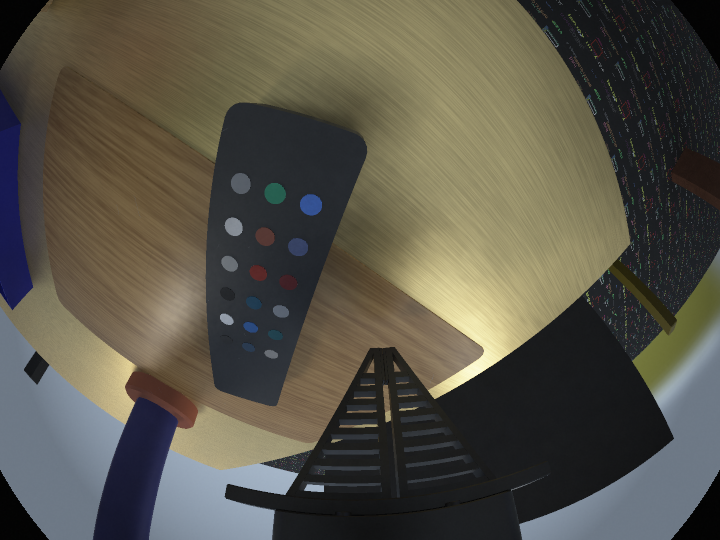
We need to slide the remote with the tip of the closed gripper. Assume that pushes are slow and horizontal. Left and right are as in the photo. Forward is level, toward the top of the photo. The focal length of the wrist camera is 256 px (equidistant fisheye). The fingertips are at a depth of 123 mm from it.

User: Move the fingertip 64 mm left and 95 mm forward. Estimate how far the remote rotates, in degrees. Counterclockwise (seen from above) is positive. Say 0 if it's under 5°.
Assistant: 30

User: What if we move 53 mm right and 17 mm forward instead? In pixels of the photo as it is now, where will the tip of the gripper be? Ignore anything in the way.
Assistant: (489, 321)

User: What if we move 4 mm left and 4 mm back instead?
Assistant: (373, 354)
